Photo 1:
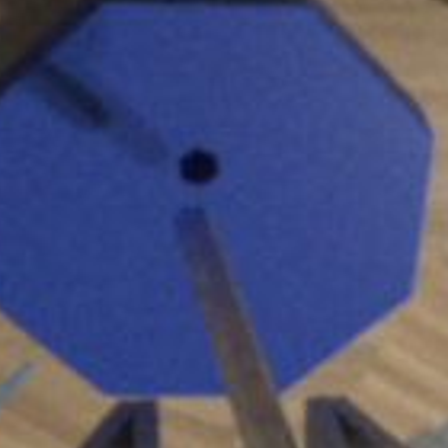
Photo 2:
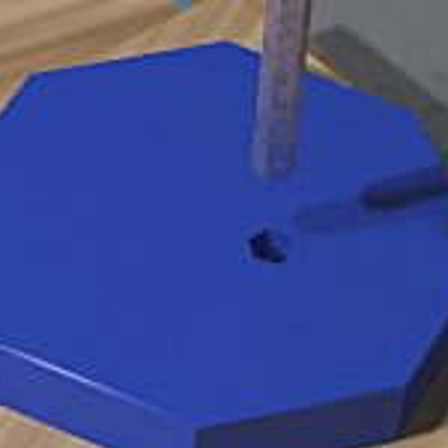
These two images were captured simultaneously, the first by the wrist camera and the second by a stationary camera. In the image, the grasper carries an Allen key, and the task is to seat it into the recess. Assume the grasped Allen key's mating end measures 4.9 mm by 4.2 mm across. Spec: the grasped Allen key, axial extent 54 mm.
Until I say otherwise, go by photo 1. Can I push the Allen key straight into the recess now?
No. Tilt the Allen key's back end 8° left, pivoting on its tip. Roll it 24° clockwise, as seen from its back end. Shift the Allen key 1 mm right and 2 mm to the near side. Then push it straight in.
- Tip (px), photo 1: (192, 220)
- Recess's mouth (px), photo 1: (198, 167)
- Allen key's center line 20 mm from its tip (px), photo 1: (224, 315)
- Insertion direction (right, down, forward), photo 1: [-0.04, -0.40, 0.92]
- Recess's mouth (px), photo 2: (272, 246)
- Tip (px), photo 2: (272, 167)
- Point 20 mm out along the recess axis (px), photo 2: (295, 107)
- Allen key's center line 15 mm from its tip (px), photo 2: (282, 72)
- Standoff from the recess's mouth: 10 mm
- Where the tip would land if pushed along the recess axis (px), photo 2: (261, 235)
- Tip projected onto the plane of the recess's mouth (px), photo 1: (190, 180)
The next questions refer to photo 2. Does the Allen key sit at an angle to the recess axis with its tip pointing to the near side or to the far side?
Far side
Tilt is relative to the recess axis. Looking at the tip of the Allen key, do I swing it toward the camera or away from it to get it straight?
Toward
